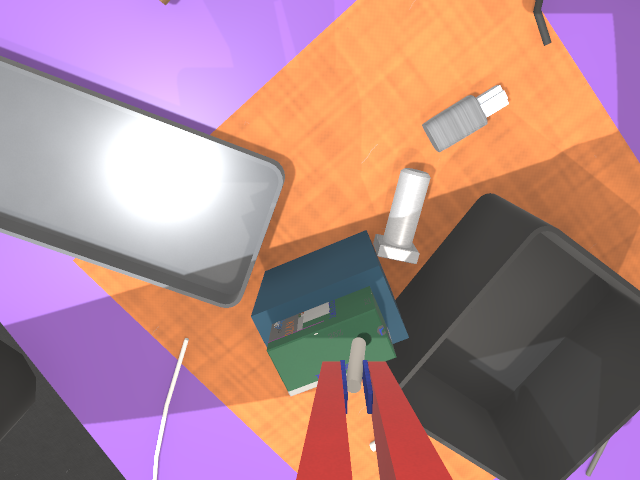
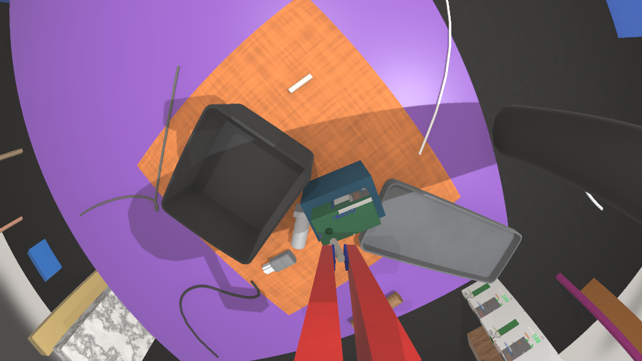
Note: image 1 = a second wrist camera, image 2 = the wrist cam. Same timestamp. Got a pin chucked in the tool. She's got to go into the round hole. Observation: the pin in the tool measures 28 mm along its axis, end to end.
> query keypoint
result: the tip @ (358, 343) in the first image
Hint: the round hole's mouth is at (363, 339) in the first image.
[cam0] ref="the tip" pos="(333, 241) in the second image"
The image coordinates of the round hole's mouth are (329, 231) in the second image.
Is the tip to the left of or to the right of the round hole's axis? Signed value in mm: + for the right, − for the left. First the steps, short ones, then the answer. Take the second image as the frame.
Tip at (333, 241), round hole at (329, 231)
Gap along the axis ≈ 10.2 mm
Pushed straight in, it lands at (332, 235)
Its miss has a component of 3.4 px to the right
Scale that way ≈ 1.2 px/mm
Offset = 3.4 / 1.2 = 2.8 mm
So: 2.8
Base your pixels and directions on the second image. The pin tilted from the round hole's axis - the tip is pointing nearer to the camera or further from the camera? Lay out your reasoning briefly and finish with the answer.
Tip at (333, 241)
20 mm back along its center line: (338, 253)
If it were straight, that would be at (334, 255)
The difference has a component of 1.3 px nearer to the camera
At about 1.12 px/mm, that's 1.3 / 1.12 = 1.2 mm
Its rear end leans asin(1.2 / 20) = 3° that way, so its tip points further from the camera
So: further
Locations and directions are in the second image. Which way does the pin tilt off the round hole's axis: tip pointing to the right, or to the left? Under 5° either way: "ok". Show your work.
Tip at (333, 241)
20 mm back along its center line: (338, 253)
If it were straight, that would be at (334, 255)
The difference has a component of 4.3 px to the right
At about 1.36 px/mm, that's 4.3 / 1.36 = 3.2 mm
Its rear end leans asin(3.2 / 20) = 9° that way, so its tip points to the left
So: left
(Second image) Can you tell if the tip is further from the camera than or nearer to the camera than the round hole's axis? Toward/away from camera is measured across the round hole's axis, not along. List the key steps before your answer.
The second image: tip at (333, 241), round hole at (329, 231)
The first image: tip at (358, 343), round hole at (363, 339)
Let g be the gap along the axis, d the offset away from the second image's camera, and s the offset to the right in the second image
s ≈ 2.8 mm
In the second image it looks 8.2 mm out along the axis: 0.48 g + 0.88 d - 0.01 s = 8.2
In the first image it looks 1.4 mm out along the axis: 0.49 g - 0.87 d - 0.09 s = 1.4
Solving: g = 10.1 mm, d = 3.8 mm
So: further
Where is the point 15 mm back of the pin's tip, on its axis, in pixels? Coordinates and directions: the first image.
(355, 364)
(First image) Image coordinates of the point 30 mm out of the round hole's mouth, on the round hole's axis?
(370, 377)
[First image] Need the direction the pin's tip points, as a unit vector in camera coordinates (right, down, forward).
[0.15, -0.35, 0.92]
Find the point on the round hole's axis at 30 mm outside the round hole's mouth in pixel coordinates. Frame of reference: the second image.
(330, 250)
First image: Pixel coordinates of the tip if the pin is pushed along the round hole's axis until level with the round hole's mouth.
(357, 332)
